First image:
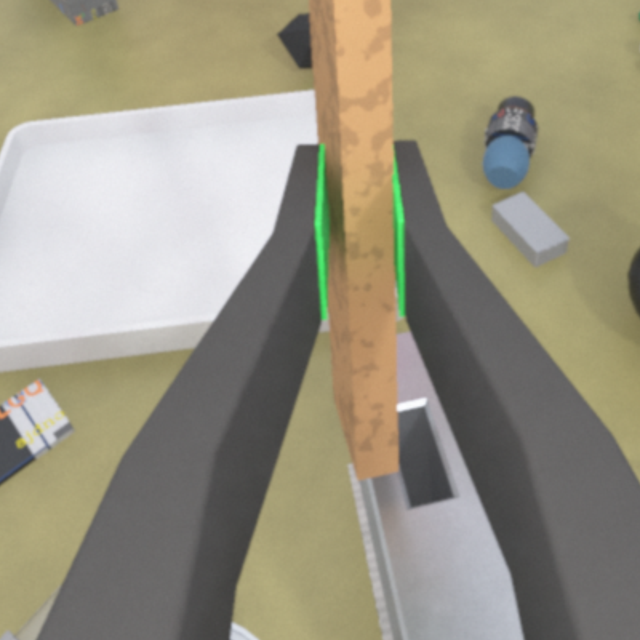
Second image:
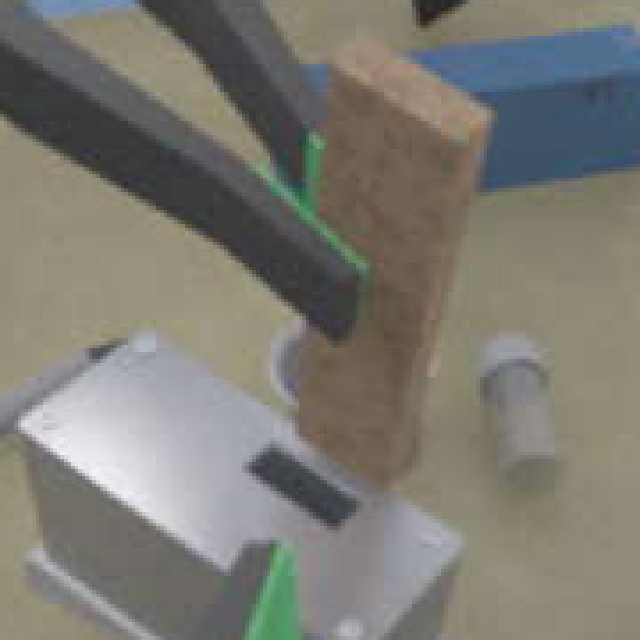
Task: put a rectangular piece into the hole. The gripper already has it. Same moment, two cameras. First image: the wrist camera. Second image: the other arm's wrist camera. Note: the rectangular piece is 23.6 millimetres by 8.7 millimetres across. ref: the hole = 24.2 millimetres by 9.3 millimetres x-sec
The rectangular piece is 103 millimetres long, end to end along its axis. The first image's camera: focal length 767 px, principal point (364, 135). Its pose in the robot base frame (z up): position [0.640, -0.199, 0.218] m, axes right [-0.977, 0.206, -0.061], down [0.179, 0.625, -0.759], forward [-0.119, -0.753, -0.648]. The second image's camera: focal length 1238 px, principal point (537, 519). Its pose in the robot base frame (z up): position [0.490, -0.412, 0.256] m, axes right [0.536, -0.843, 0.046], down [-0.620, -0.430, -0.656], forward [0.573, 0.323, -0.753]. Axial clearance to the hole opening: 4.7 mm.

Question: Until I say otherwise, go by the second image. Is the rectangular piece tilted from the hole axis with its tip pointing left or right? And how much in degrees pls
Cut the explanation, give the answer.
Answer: left, 1.4°
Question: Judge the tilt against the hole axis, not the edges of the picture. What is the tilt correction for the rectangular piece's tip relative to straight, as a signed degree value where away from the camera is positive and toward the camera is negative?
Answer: -6.7°
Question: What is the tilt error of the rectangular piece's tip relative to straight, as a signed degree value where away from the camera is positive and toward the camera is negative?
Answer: +6.7°
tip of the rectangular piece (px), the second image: (350, 451)
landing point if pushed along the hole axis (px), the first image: (366, 447)
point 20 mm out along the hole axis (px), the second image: (308, 426)
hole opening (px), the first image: (417, 450)
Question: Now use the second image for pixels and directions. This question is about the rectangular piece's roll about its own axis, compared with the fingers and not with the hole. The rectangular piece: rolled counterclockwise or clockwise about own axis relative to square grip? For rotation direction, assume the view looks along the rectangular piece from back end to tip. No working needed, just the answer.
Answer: counterclockwise
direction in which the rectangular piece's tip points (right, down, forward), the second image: [-0.22, 0.47, 0.86]
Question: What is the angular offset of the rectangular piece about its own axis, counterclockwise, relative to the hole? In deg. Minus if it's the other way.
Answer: 3.0
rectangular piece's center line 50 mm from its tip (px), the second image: (374, 310)
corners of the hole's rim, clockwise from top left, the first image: (384, 411), (423, 402), (454, 494), (410, 504)
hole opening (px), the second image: (304, 484)
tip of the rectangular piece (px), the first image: (364, 433)
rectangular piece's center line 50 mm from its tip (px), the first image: (356, 238)
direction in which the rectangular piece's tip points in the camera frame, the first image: [0.03, 0.91, 0.42]
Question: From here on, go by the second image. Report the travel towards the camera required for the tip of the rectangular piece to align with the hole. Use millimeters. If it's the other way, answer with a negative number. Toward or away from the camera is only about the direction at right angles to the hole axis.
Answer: 6.7
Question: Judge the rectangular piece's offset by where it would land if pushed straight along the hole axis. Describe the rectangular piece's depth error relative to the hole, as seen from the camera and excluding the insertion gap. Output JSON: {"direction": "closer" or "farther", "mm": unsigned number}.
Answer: {"direction": "farther", "mm": 6.7}
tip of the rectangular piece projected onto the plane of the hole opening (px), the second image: (349, 464)
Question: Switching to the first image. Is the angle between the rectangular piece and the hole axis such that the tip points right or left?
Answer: left
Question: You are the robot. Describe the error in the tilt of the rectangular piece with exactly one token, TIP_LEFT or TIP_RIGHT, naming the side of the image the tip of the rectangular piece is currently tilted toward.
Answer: TIP_LEFT
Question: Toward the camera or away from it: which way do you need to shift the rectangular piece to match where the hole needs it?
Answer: Toward
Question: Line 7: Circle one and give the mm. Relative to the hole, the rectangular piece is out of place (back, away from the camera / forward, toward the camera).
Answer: Back, away from the camera, 2.4 mm
